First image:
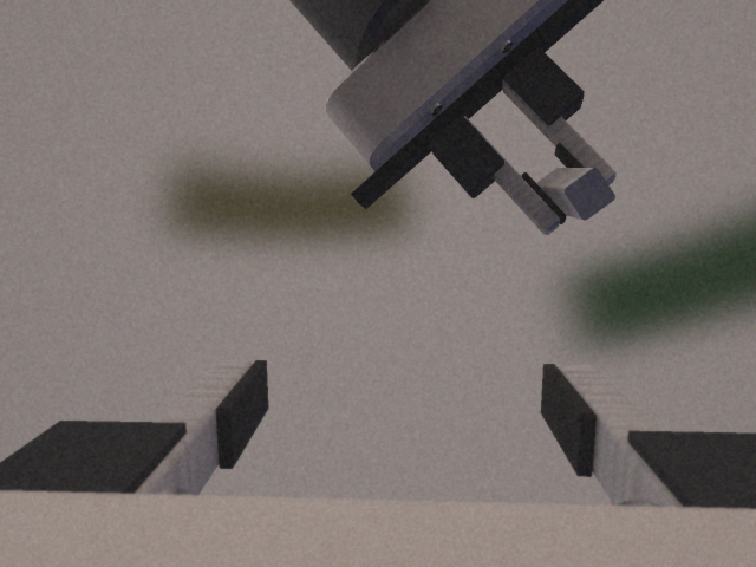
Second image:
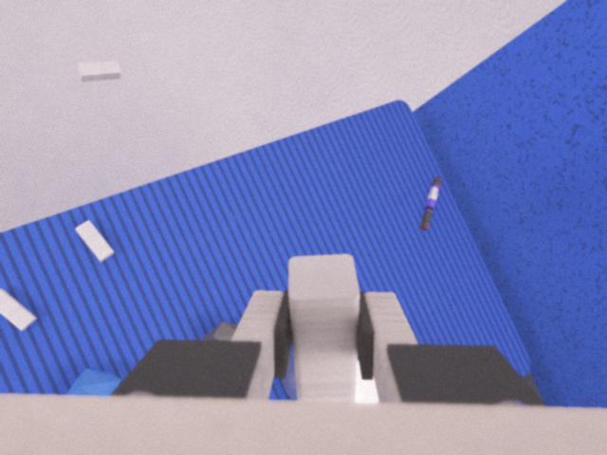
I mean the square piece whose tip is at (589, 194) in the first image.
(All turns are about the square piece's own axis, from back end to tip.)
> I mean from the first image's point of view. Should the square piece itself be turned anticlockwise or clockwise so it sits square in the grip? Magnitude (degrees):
Anticlockwise, 4°
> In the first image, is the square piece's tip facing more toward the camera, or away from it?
Toward
